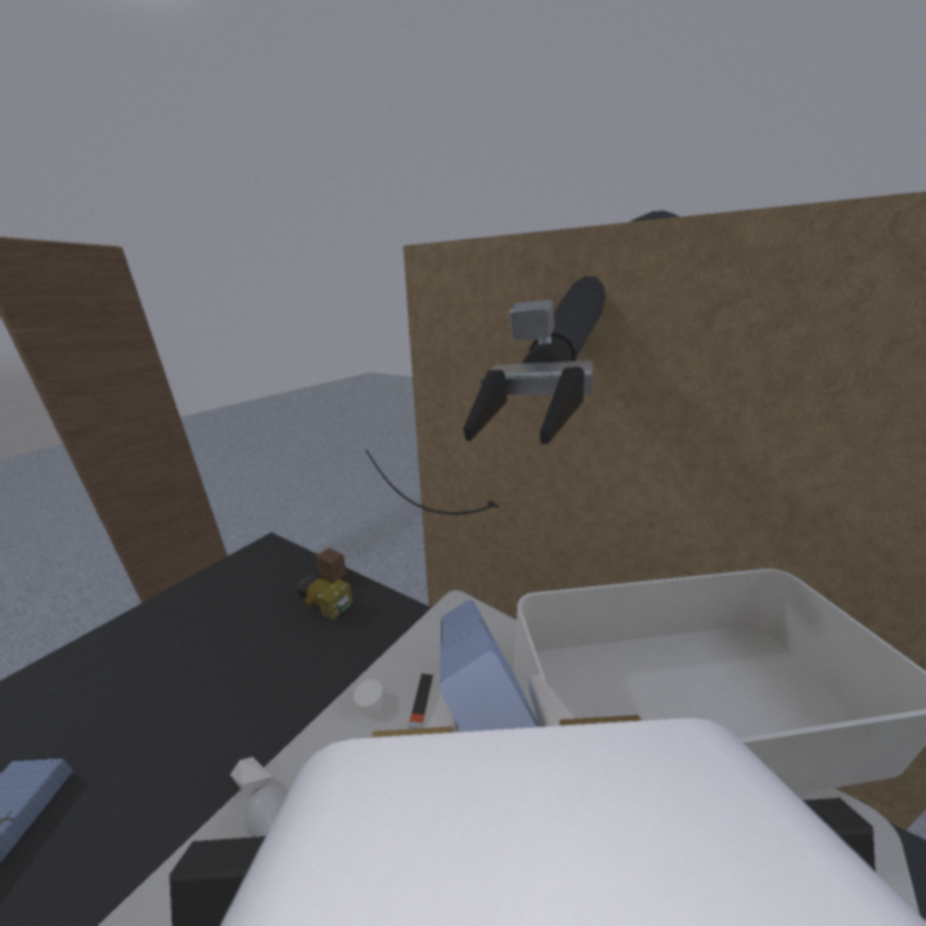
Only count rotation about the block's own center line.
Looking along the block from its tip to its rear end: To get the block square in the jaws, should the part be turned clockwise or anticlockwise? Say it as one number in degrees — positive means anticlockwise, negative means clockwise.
27
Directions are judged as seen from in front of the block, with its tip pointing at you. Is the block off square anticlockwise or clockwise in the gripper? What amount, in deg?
clockwise, 27 deg
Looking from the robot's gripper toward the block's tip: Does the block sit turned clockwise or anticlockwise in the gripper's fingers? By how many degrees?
anticlockwise, 27 deg
